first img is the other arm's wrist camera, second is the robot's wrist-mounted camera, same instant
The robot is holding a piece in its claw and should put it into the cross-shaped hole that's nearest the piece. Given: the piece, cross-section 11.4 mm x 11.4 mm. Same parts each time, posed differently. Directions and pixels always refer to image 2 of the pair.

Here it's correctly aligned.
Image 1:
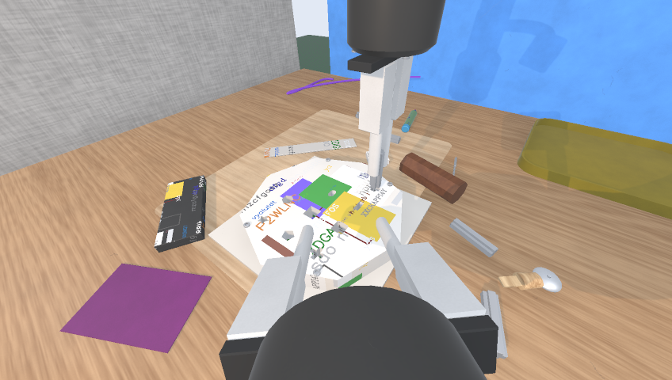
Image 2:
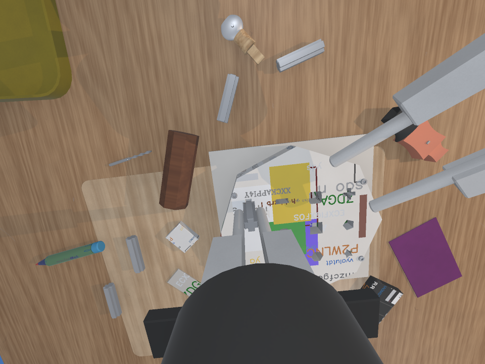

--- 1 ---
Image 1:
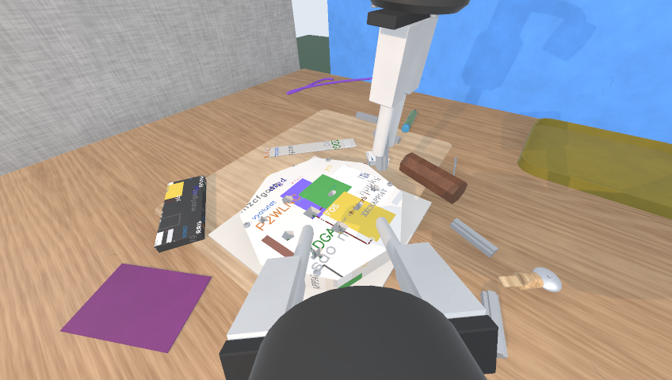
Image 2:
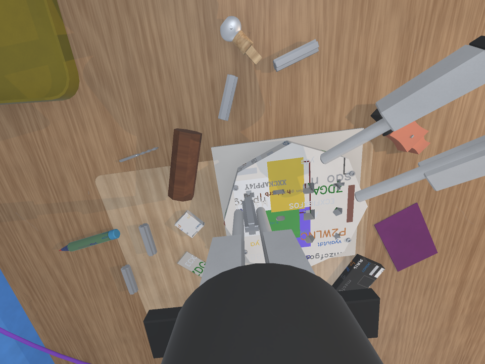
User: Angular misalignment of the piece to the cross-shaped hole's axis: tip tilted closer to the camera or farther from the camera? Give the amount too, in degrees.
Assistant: Closer, 4°
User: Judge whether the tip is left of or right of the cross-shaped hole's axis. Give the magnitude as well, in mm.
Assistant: Left, 2 mm
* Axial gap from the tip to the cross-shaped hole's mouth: 28 mm
